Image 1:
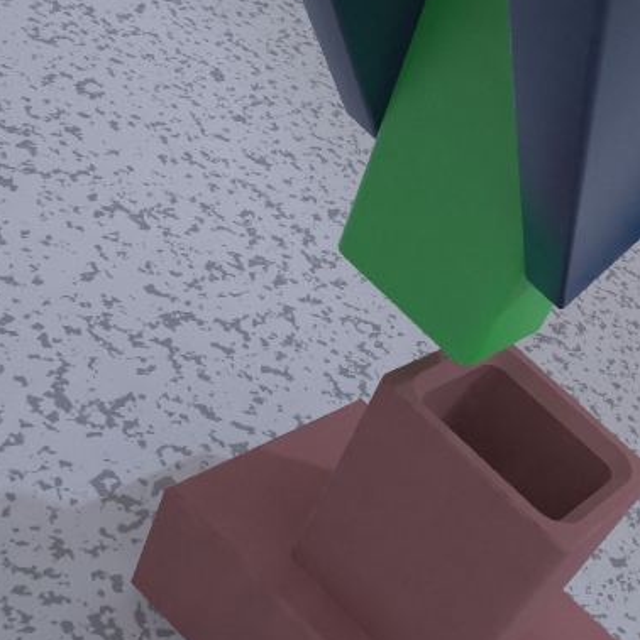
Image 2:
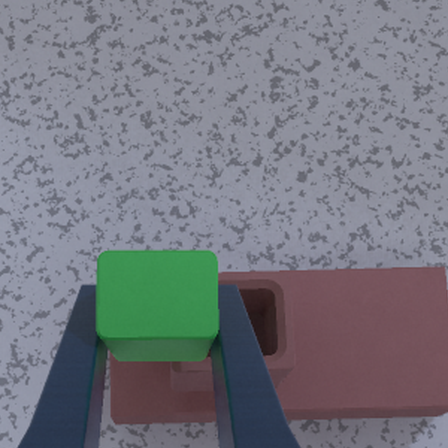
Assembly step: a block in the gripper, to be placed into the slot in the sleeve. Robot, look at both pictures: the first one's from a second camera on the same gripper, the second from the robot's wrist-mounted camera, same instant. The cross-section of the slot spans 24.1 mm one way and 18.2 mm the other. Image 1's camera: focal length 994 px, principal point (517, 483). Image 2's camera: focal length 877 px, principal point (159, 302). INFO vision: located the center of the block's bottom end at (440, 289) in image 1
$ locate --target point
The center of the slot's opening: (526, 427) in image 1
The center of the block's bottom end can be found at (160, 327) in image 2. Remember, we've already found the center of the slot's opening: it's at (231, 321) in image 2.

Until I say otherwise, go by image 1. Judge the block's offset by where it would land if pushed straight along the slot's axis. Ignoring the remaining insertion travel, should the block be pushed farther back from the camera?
No.
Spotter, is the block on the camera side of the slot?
No
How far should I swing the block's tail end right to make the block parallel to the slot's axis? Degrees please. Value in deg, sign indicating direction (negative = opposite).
1.8
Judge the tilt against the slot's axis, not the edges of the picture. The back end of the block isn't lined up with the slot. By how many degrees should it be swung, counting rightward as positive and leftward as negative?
+1.8°
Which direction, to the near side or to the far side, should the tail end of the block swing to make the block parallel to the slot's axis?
Far side
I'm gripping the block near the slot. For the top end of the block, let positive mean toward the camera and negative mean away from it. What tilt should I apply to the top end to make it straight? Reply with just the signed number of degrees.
-5.0
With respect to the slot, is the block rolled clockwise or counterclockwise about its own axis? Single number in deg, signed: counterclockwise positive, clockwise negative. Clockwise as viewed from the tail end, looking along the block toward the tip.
-1.3
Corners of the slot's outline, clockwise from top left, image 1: (420, 387), (498, 350), (625, 464), (559, 516)
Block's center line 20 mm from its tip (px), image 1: (502, 157)
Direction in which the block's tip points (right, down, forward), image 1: [-0.40, 0.61, 0.68]
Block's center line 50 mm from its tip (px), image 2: (157, 296)
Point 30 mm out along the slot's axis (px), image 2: (240, 292)
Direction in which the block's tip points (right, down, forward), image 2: [0.01, 0.15, 0.99]
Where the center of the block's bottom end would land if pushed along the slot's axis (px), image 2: (160, 334)
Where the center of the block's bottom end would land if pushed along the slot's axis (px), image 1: (412, 341)
